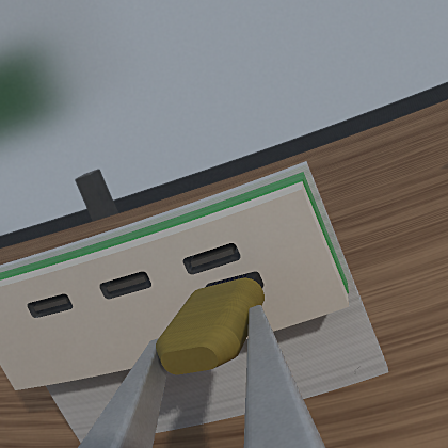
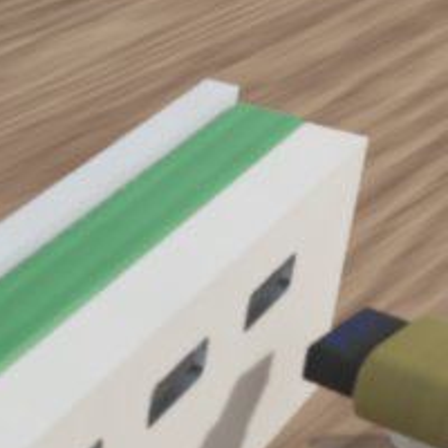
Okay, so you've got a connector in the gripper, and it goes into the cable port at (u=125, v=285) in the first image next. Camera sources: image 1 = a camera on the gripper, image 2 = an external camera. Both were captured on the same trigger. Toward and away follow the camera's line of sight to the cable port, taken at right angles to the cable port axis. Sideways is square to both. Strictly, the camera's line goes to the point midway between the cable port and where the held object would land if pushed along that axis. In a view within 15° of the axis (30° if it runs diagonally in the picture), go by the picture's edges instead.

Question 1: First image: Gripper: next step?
Swing the connector's tail end 6 degrees to the right and 6 degrees toward the viewer, pivoting on its tip. Shift the connector 30 mm to the left and 23 mm away from the viewer. Then guide it straight in.
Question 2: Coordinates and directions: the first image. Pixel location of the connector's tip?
(234, 285)
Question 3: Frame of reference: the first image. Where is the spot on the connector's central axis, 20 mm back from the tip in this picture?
(215, 317)
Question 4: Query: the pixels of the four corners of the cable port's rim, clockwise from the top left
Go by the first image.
(97, 284), (145, 270), (153, 286), (105, 300)
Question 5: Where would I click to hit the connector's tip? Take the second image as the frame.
(334, 342)
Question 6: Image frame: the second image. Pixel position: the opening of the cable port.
(178, 381)
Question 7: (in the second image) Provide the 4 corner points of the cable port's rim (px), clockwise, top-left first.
(151, 388), (210, 332), (203, 374), (144, 433)
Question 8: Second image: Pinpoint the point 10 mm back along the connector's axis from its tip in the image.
(402, 367)
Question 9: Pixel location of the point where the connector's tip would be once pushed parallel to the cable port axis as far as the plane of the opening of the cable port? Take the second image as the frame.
(277, 324)
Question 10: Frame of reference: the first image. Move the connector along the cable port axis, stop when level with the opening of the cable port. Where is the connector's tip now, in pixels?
(238, 274)
